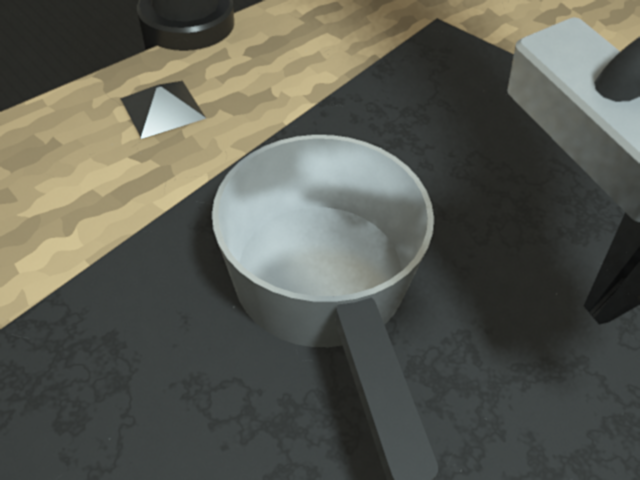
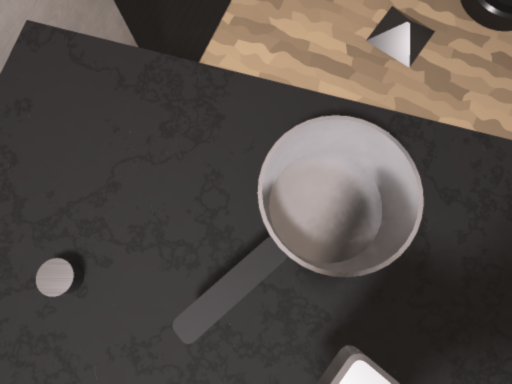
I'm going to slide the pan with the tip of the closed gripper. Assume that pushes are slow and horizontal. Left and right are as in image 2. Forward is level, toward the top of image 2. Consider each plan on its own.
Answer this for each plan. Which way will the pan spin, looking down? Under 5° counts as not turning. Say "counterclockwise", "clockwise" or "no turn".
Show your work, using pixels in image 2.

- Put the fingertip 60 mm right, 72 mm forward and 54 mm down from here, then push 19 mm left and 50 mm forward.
Center of mass: [325, 205]
Path: [374, 298] to [346, 233]
The line of the push goes through the center of mass.
That leaves almost no lever to turn it.
Answer: no turn

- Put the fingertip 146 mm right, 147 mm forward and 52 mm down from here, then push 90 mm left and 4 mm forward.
Center of mass: [325, 205]
Path: [471, 202] to [363, 197]
Looking along the push, its line passes 3 mm right of the center of mass.
That leaves almost no lever to turn it.
Answer: no turn

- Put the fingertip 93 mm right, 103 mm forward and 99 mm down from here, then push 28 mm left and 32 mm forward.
Center of mass: [325, 205]
Path: [390, 259] to [358, 225]
Looking along the push, its line passes 16 mm right of the center of mass.
Pushing on the right turns it counterclockwise.
Answer: counterclockwise

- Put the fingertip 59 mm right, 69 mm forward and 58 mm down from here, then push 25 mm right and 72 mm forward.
Center of mass: [325, 205]
Path: [371, 301] to [394, 211]
Looking along the push, its line passes 54 mm right of the center of mass.
Pushing on the right turns it counterclockwise.
Answer: counterclockwise

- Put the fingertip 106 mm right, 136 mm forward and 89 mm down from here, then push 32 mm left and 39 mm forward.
Center of mass: [325, 205]
Path: [406, 222] to [368, 182]
Looking along the push, its line passes 50 mm right of the center of mass.
Pushing on the right turns it counterclockwise.
Answer: counterclockwise

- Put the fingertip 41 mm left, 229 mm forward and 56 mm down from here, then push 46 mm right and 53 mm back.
Center of mass: [325, 205]
Path: [247, 114] to [300, 171]
Looking along the push, its line passes 2 mm right of the center of mass.
That leaves almost no lever to turn it.
Answer: no turn
